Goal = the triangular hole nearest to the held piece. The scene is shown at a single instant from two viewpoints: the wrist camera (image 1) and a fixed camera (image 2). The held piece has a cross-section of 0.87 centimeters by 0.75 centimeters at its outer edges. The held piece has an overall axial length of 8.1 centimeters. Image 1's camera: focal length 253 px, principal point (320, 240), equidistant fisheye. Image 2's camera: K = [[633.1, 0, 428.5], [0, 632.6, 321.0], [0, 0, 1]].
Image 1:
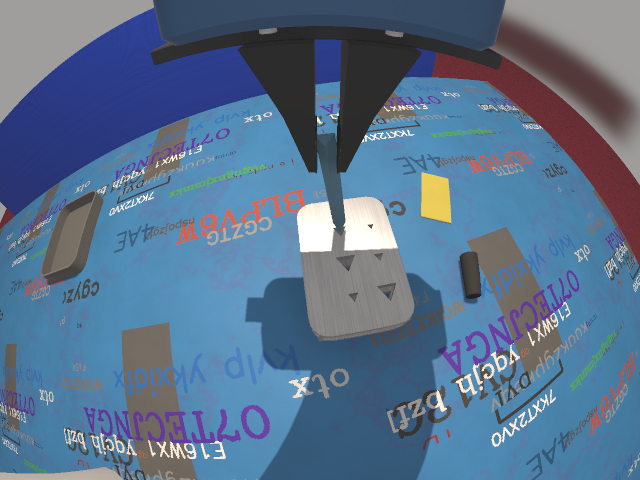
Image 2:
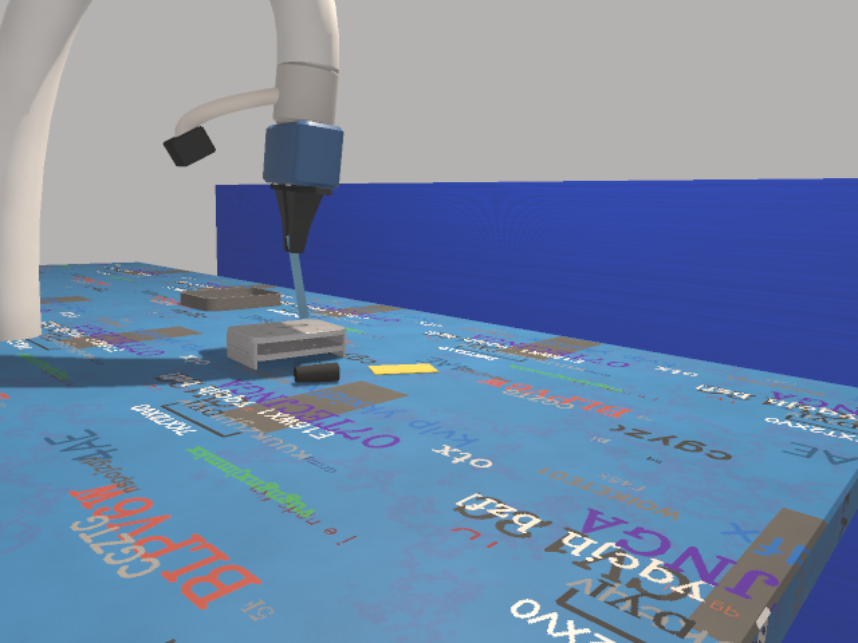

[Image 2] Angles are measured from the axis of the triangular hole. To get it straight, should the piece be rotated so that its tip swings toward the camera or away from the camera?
Away from the camera
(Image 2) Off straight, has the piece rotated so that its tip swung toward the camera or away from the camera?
Toward the camera
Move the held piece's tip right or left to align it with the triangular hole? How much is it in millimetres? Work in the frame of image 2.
right, 0.8 mm
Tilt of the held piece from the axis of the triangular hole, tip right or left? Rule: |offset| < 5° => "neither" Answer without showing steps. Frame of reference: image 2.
right
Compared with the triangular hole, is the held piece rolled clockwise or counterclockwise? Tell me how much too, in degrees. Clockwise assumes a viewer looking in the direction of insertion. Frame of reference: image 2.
clockwise, 8°
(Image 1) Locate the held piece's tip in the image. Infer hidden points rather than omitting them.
(339, 225)
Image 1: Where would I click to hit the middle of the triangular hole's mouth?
(339, 230)
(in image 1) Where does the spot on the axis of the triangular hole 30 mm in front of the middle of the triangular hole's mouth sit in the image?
(340, 203)
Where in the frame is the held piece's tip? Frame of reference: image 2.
(304, 318)
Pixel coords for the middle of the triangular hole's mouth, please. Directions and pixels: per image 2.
(305, 325)
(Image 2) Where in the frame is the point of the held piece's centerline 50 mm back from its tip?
(296, 267)
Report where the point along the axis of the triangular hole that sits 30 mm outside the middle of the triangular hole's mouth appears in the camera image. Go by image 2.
(305, 294)
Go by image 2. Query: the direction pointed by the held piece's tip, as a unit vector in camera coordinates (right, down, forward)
[0.13, 0.98, 0.16]
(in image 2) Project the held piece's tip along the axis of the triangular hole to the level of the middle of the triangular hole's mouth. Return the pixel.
(304, 325)
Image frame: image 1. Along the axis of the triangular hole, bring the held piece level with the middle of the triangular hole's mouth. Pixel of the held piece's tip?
(339, 231)
